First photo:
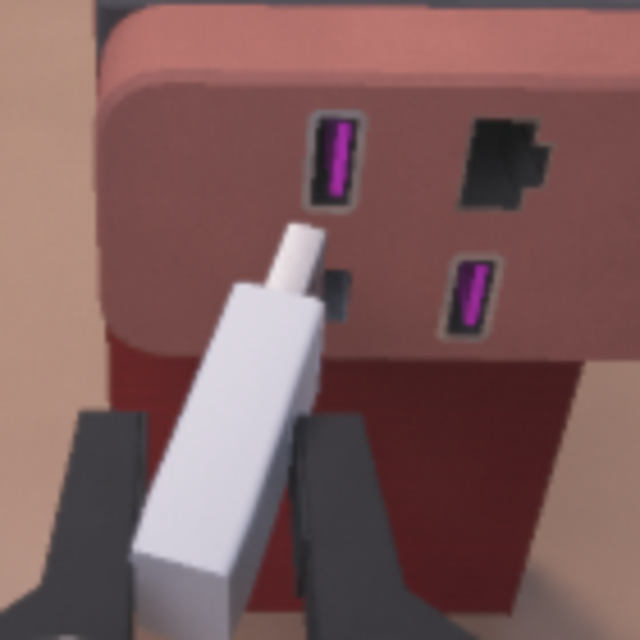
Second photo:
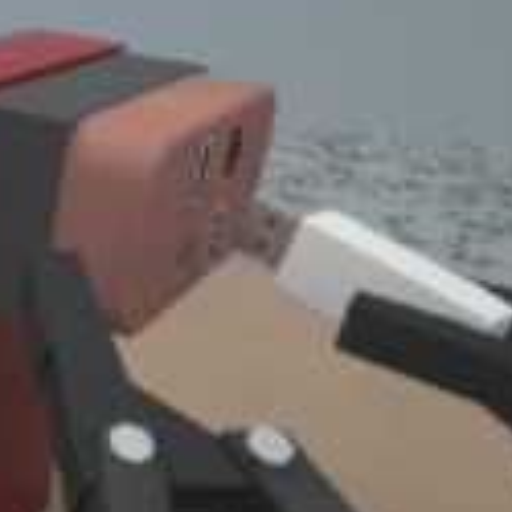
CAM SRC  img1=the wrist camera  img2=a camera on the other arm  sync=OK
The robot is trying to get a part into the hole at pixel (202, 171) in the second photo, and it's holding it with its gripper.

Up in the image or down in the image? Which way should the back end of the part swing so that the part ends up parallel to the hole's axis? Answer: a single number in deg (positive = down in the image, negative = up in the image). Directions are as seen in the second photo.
-15
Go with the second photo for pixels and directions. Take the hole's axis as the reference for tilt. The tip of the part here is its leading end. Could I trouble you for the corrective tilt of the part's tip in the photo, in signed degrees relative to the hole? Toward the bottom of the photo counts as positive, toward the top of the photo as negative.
+15°
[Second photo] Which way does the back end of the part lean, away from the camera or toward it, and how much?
Toward the camera, 14 degrees.
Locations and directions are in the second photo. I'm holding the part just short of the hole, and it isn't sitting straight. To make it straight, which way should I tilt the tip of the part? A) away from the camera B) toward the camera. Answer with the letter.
B
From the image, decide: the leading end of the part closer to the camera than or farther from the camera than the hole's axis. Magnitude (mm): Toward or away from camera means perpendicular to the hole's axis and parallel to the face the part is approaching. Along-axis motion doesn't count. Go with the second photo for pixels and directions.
1.6 mm closer
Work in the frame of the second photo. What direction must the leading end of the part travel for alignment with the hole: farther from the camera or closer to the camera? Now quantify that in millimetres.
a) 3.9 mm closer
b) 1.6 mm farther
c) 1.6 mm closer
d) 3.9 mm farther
b
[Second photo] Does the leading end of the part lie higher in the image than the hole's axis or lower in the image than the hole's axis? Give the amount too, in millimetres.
7.1 mm lower
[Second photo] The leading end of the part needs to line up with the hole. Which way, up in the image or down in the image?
up
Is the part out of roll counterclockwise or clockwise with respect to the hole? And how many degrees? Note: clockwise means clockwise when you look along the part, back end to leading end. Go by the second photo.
0 degrees
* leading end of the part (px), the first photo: [305, 262]
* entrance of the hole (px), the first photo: [333, 163]
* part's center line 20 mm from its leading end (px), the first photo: [258, 392]
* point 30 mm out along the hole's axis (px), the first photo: [357, 320]
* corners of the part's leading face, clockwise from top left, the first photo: [289, 221], [328, 229], [321, 301], [284, 293]
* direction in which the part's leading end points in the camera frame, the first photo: [0.31, -0.74, 0.60]
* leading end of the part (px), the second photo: [248, 218]
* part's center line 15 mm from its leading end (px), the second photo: [315, 256]
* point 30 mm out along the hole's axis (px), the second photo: [362, 208]
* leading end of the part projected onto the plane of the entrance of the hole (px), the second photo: [190, 203]
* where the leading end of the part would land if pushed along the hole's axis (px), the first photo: [299, 206]
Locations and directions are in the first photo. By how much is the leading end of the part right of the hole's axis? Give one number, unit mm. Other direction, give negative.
-4.7
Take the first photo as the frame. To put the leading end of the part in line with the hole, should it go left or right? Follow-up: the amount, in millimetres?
4.7 mm right
